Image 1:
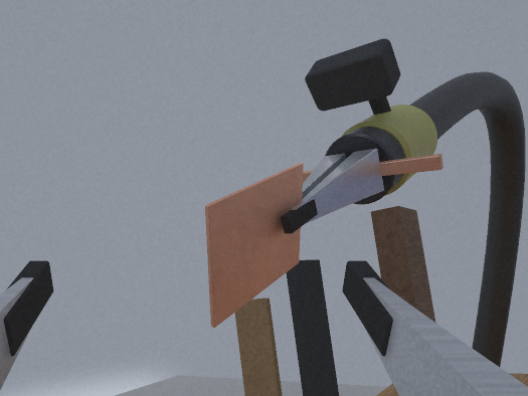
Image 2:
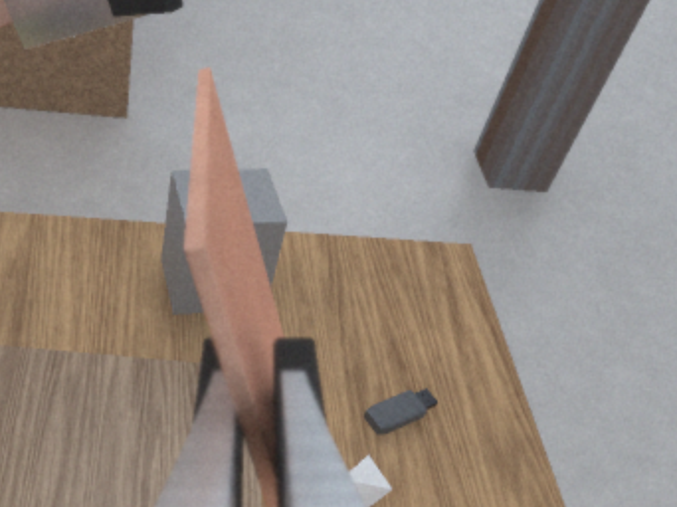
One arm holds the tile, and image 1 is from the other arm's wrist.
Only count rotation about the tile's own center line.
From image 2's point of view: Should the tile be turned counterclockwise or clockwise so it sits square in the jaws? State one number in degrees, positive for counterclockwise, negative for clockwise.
-14

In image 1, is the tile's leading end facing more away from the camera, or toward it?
Toward

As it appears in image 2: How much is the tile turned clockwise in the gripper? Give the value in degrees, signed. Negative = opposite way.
-14

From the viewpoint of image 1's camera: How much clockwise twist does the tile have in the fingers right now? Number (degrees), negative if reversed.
14

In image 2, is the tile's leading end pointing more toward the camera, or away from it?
Away
